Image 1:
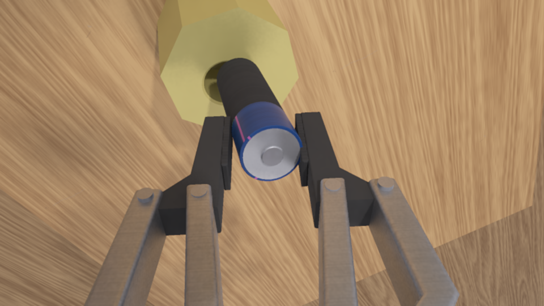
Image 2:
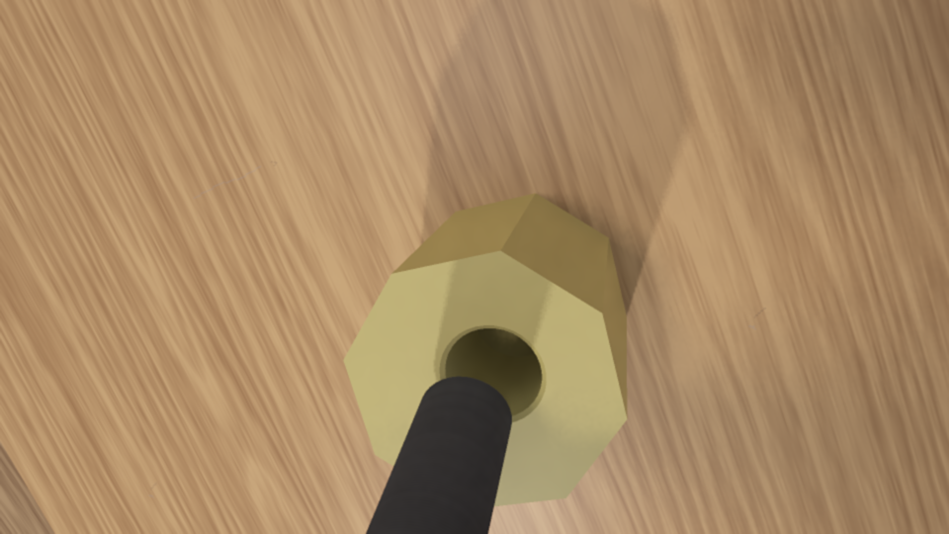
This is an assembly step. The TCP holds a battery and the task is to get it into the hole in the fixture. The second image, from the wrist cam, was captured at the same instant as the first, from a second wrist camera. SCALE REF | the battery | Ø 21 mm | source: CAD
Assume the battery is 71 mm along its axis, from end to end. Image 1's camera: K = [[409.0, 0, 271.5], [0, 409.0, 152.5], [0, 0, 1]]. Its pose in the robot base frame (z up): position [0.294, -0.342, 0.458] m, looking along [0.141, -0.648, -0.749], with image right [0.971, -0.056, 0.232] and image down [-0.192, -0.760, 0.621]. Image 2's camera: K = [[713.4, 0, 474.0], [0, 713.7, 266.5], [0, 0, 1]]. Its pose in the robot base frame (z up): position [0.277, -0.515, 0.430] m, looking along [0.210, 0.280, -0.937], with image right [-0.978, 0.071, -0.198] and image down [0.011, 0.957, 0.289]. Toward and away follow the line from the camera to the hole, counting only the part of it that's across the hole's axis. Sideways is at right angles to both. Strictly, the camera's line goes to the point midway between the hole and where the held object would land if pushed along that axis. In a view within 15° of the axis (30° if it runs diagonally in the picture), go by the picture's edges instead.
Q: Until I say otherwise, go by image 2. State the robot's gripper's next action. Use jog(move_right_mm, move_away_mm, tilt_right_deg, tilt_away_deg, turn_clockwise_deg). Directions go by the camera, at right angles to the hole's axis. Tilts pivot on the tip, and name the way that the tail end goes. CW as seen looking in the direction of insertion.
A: jog(2.1, -7.3, -4, -8, 0)
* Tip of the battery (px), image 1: (239, 79)
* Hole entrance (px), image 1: (227, 83)
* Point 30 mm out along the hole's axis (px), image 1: (238, 118)
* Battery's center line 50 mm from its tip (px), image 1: (259, 127)
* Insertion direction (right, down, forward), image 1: [-0.23, -0.62, 0.75]
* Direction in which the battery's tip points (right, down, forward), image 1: [-0.22, -0.50, 0.84]
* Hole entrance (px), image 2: (492, 376)
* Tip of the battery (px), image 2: (465, 414)
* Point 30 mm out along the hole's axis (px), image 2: (464, 444)
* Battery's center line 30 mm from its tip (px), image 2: (434, 513)
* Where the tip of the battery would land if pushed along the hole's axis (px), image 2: (472, 398)
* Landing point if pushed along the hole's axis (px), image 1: (236, 71)

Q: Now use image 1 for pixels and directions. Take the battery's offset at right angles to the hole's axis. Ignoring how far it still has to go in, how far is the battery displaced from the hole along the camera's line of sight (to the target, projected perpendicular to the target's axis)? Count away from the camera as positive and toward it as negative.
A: -5 mm

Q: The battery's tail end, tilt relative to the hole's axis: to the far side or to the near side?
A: Near side

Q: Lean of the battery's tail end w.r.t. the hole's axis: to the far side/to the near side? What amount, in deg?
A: Near side, 9 degrees
